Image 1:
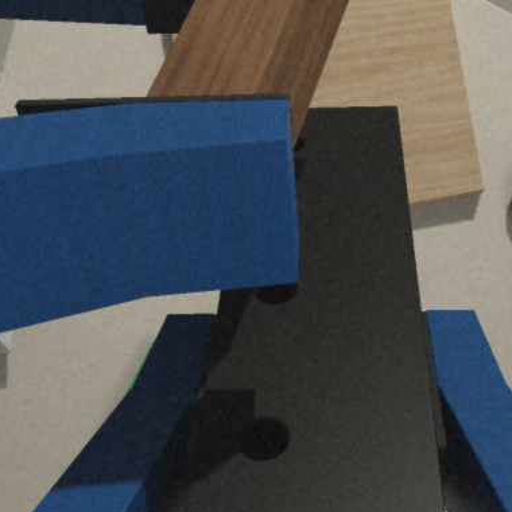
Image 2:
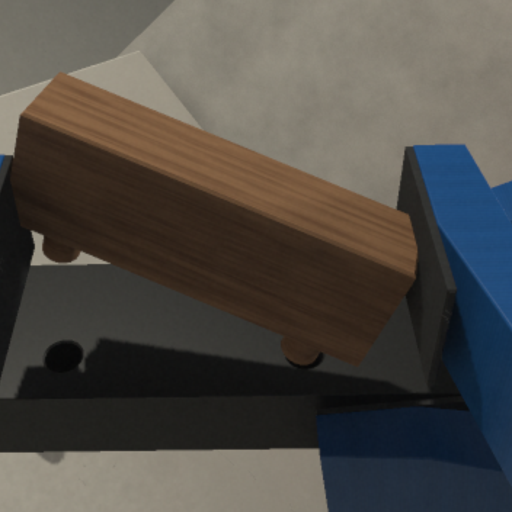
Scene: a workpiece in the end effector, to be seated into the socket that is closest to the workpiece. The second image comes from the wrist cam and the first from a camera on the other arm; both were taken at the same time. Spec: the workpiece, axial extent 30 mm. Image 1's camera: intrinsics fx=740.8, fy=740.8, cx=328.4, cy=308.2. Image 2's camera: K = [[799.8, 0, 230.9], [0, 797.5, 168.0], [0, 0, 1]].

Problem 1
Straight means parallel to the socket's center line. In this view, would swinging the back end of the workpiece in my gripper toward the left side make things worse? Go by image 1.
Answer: Yes
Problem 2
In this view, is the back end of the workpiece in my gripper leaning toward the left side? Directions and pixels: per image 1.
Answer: Yes
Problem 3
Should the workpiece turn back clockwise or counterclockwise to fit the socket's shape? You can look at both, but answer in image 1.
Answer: counterclockwise
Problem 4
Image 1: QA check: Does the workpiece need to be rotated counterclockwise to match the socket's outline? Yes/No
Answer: Yes
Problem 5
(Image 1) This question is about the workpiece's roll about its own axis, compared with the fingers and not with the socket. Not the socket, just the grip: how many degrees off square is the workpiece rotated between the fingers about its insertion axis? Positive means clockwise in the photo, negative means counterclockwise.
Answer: 16°
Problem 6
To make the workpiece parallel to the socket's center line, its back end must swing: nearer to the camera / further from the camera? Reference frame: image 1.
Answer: further
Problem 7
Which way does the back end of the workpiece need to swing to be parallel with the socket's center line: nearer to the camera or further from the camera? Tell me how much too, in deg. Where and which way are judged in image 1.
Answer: further, 17°
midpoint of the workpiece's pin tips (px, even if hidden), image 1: (276, 139)
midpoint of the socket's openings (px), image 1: (282, 208)
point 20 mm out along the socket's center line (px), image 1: (273, 106)
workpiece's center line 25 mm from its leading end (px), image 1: (254, 15)
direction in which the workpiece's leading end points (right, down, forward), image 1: [0.05, 0.47, 0.88]
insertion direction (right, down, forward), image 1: [0.03, 0.71, 0.70]
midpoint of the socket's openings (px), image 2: (183, 354)
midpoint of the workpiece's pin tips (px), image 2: (178, 300)
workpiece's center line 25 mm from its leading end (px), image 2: (219, 192)
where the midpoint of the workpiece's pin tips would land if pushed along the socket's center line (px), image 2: (183, 354)
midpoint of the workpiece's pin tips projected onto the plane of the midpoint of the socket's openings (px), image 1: (282, 208)
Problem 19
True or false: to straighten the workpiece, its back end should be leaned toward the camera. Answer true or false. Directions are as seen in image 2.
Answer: false
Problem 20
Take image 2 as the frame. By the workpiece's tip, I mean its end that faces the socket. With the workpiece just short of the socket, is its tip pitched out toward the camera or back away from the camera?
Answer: Back away from the camera
